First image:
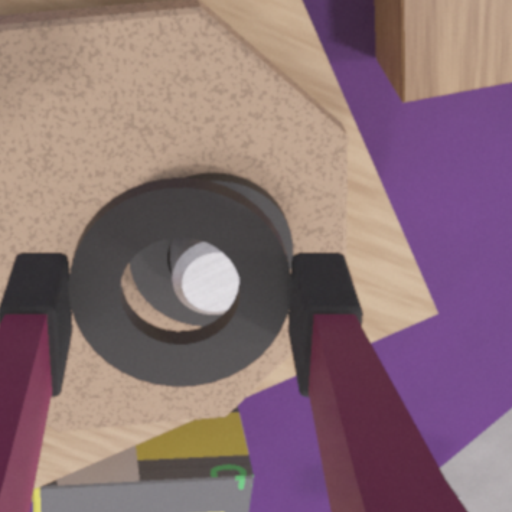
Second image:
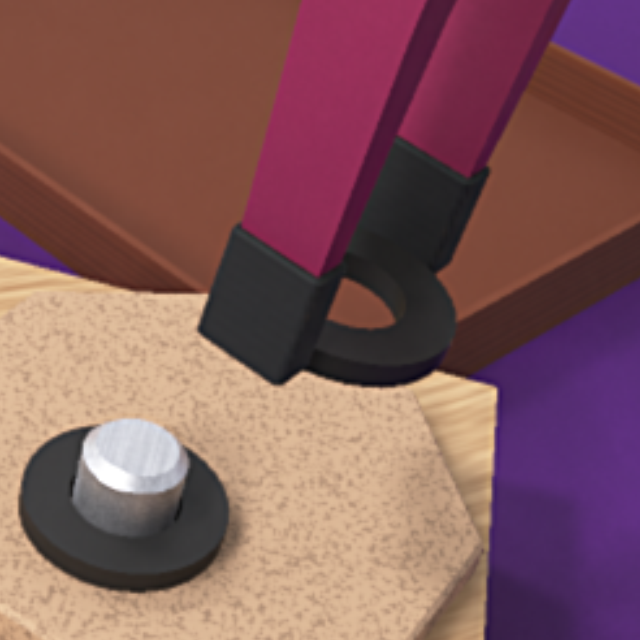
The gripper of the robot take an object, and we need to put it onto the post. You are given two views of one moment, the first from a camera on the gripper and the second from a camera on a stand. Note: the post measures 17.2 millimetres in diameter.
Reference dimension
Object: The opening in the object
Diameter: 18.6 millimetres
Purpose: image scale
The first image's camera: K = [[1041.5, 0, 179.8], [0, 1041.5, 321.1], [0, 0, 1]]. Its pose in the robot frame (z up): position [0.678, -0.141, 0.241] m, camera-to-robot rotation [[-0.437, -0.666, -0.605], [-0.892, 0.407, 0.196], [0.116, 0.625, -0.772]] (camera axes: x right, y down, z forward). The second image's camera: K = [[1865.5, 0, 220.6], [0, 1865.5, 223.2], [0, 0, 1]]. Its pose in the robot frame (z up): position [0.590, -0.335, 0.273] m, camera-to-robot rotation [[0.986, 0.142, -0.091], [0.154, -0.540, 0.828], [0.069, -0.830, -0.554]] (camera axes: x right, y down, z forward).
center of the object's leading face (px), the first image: (180, 279)
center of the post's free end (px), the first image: (215, 282)
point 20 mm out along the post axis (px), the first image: (225, 336)
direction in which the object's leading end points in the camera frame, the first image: [0.00, -0.48, 0.88]
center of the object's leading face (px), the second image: (336, 311)
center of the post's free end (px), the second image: (137, 447)
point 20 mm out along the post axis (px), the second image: (160, 351)
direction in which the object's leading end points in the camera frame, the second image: [-0.28, 0.79, 0.54]
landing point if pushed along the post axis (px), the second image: (281, 492)
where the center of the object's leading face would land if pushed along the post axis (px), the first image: (169, 182)
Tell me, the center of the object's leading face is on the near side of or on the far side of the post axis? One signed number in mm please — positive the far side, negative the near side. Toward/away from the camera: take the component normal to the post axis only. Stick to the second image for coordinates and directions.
-1.3
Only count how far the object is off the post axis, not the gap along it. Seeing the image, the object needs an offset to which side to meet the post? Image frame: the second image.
The left
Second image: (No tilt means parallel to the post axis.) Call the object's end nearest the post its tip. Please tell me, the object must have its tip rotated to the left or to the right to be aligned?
To the right.
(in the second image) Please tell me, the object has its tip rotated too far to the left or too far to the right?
Too far to the left.
